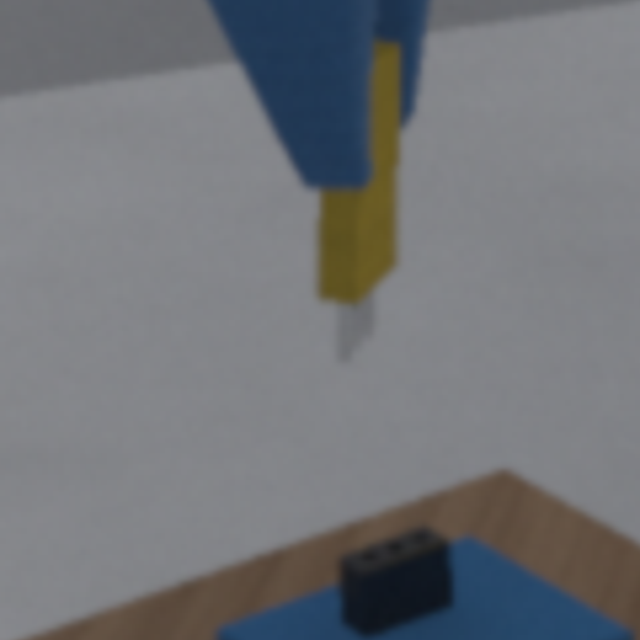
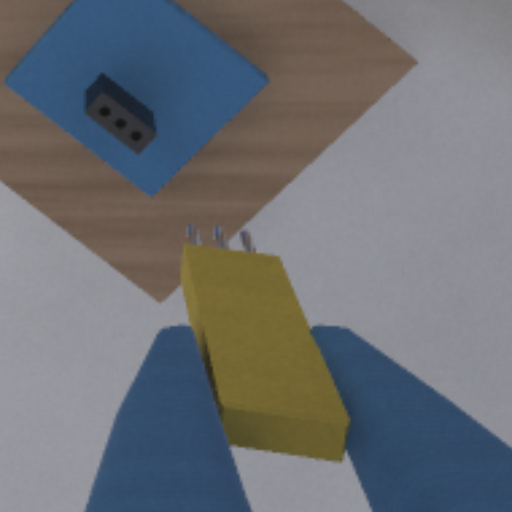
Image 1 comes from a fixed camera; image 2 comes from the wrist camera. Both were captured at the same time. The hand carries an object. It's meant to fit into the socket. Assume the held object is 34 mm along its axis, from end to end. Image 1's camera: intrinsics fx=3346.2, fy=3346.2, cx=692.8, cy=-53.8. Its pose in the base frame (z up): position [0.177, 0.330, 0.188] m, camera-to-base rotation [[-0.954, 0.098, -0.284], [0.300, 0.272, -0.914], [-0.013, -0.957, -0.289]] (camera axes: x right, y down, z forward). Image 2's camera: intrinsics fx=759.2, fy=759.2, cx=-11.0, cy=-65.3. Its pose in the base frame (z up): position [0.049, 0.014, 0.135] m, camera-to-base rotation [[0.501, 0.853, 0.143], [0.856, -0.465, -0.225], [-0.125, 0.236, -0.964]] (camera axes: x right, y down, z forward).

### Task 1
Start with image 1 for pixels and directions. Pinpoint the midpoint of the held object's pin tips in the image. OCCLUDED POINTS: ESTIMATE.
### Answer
[356, 347]
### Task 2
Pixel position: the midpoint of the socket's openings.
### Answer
[394, 546]
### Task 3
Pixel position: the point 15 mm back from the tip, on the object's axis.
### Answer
[358, 219]
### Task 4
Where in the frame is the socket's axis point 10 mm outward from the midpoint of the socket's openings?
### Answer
[391, 467]
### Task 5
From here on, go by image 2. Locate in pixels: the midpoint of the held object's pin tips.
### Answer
[217, 231]
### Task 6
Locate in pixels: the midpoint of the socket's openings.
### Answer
[120, 124]
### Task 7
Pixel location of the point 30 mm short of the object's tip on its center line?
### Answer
[272, 404]
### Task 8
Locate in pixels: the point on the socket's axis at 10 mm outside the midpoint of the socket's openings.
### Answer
[123, 154]
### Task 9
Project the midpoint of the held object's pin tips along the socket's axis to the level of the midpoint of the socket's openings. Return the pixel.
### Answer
[189, 125]
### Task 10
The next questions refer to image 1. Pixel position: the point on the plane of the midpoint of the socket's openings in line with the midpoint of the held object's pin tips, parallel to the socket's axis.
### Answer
[367, 594]
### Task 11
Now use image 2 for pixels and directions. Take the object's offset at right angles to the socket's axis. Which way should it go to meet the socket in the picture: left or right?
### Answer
Left
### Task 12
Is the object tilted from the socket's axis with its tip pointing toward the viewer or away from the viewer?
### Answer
Away
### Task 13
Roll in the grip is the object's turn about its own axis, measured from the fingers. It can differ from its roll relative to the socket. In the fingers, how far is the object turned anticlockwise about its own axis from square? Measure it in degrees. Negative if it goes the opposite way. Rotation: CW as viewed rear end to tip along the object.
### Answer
-5
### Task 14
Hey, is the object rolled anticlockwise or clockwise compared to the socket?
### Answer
Anticlockwise
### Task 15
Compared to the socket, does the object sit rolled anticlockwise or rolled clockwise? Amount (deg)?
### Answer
Anticlockwise, 34 deg
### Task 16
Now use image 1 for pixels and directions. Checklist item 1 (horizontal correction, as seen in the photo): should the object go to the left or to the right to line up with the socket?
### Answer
Right
